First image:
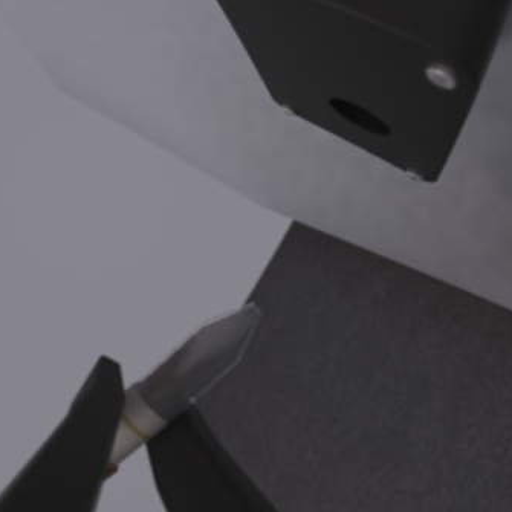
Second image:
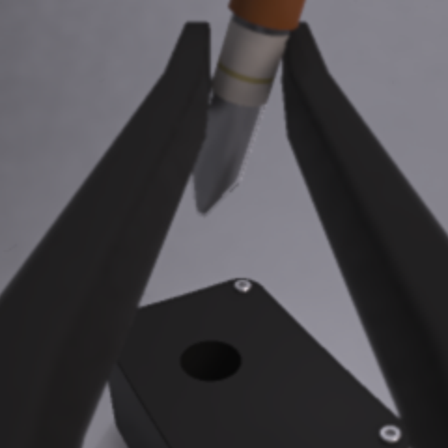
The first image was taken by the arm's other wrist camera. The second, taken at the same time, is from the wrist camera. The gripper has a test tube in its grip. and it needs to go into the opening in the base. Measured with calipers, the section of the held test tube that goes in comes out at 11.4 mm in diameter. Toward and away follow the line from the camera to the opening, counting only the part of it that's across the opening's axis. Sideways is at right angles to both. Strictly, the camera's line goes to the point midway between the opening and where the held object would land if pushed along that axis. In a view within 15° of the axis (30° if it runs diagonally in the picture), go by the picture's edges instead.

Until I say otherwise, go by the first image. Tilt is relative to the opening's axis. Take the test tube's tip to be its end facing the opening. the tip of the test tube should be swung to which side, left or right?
left
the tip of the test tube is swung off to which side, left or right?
right
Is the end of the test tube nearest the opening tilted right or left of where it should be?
right
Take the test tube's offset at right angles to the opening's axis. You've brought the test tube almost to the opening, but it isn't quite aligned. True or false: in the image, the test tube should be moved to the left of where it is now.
True
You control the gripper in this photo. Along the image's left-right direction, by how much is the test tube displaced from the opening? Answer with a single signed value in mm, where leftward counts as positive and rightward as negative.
-1 mm
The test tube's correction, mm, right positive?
-1 mm
